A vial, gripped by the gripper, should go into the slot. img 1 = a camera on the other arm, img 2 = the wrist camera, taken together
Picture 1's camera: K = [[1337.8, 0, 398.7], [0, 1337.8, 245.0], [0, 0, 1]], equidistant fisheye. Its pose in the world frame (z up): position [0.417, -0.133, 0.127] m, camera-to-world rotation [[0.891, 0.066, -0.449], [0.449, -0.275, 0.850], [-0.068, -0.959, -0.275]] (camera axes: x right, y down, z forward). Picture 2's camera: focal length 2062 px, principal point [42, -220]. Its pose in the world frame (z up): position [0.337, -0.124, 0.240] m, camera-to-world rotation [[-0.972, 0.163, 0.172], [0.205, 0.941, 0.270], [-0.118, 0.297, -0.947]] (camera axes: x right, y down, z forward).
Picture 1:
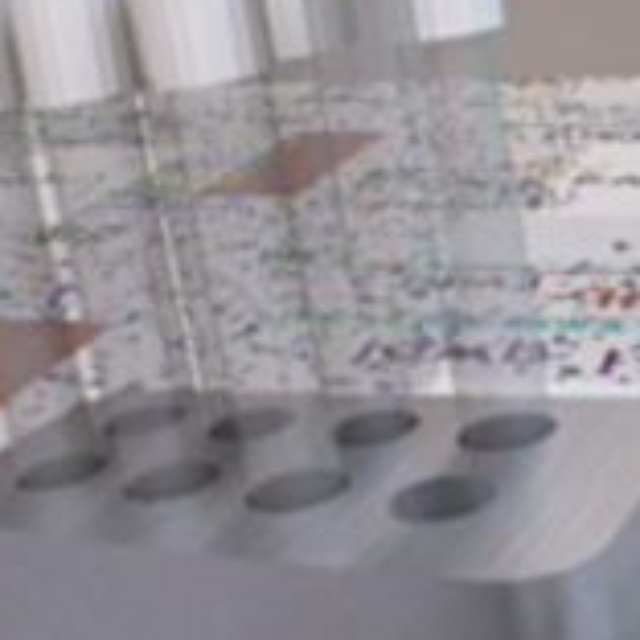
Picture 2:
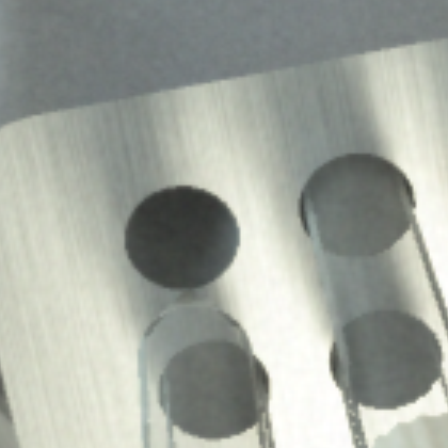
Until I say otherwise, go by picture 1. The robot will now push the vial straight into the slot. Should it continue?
Yes. It's lined up and straight, so guide it straight in.
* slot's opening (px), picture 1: [441, 498]
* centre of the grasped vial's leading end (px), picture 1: [422, 386]
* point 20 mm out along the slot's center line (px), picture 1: [407, 302]
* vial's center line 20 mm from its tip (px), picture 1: [387, 180]
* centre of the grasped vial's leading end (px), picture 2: [189, 302]
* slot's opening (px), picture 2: [182, 238]
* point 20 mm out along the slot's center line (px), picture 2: [195, 354]
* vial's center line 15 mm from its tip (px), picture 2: [199, 399]
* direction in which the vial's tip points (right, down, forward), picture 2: [0.02, -0.28, 0.96]
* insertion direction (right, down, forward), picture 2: [0.01, -0.28, 0.96]
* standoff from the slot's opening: 0.0117 m
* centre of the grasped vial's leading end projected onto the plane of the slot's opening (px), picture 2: [182, 237]
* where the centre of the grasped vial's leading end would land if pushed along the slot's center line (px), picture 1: [441, 498]
